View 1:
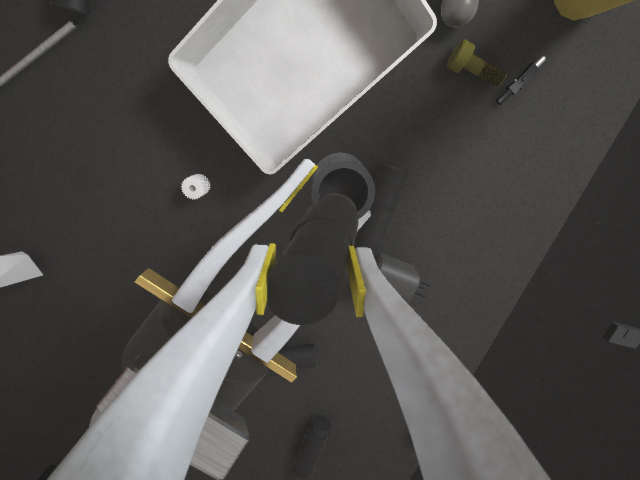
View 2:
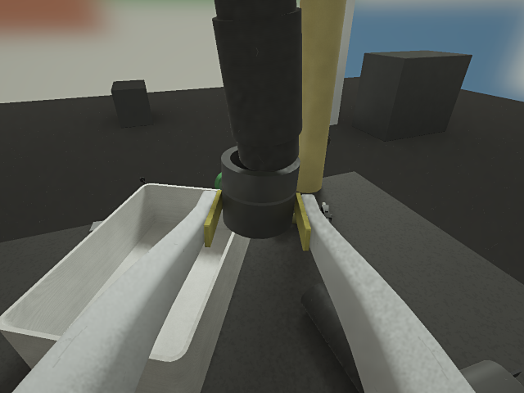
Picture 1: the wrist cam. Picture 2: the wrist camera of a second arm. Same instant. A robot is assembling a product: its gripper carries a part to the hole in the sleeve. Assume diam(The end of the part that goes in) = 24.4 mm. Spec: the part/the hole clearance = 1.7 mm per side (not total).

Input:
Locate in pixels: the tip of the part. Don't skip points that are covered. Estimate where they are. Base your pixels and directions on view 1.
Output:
(335, 214)
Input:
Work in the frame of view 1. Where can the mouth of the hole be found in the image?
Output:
(343, 193)
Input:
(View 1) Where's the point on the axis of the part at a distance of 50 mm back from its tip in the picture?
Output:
(320, 248)
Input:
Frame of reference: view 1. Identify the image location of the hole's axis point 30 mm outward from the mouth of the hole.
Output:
(348, 208)
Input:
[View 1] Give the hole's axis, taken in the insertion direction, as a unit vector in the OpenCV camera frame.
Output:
[-0.01, -0.37, 0.93]
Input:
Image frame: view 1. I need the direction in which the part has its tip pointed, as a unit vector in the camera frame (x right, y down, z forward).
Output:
[0.17, -0.36, 0.92]
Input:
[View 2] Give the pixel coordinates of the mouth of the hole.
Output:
(260, 158)
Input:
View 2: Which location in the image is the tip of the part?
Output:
(269, 155)
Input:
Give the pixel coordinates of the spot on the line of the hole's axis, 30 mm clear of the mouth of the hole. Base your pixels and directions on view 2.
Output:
(264, 88)
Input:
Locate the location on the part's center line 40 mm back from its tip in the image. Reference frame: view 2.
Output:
(259, 47)
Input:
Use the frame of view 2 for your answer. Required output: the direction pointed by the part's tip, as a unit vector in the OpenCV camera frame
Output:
[0.09, 0.78, 0.62]
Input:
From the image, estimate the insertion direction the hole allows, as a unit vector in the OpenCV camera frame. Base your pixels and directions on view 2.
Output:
[-0.05, 0.85, 0.53]
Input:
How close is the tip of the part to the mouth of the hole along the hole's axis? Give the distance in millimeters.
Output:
6.0 mm
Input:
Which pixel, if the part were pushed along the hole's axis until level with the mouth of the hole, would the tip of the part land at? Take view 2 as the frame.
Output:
(268, 169)
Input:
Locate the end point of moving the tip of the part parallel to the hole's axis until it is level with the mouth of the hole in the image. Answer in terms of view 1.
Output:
(335, 210)
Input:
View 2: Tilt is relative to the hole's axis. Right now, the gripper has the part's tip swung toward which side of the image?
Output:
Right
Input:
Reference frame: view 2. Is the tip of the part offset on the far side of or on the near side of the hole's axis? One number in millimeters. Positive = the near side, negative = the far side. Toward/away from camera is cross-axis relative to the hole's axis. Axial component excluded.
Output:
10.7
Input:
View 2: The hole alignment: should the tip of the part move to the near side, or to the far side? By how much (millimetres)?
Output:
Far side, 10.7 mm
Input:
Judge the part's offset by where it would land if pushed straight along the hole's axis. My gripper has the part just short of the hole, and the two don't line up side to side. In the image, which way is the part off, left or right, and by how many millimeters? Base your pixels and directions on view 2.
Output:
Right, 3.5 mm
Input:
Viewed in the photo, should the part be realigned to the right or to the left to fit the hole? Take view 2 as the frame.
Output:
Left
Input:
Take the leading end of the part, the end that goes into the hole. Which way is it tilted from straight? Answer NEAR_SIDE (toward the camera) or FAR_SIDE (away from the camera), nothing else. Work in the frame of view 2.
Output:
FAR_SIDE
